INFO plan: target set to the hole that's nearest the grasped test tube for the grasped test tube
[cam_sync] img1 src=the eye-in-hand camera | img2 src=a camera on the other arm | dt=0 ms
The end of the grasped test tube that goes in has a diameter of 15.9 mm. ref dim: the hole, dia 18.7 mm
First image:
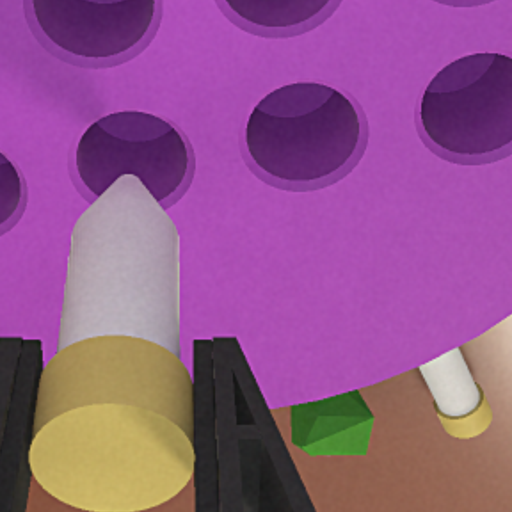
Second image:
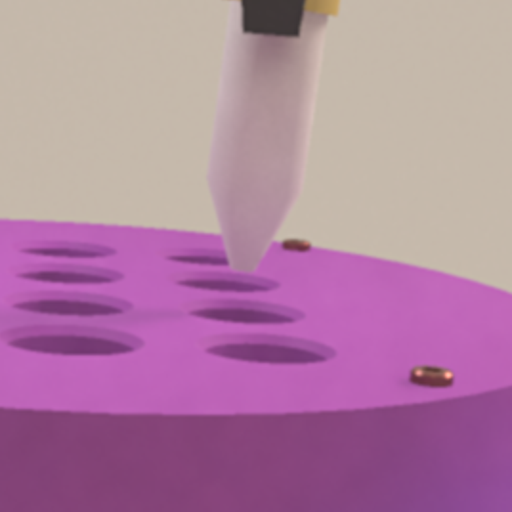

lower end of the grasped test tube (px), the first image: (128, 184)
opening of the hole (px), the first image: (131, 164)
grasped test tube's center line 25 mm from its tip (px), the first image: (122, 290)
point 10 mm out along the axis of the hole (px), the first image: (128, 197)
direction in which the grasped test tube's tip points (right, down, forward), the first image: [-0.01, -0.54, 0.84]
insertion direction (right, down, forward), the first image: [0.00, -0.48, 0.88]
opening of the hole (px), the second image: (242, 311)
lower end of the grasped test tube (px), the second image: (242, 269)
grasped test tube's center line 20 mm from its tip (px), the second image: (259, 150)
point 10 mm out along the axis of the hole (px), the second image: (246, 252)
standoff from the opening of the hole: 7.0 mm
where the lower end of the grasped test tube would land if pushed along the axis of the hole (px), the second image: (239, 310)
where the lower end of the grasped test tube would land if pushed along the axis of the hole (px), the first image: (130, 161)

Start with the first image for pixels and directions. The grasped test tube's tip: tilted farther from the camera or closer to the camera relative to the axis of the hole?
closer

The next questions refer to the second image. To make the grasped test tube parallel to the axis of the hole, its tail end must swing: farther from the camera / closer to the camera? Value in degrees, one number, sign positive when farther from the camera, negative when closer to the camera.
-0.2
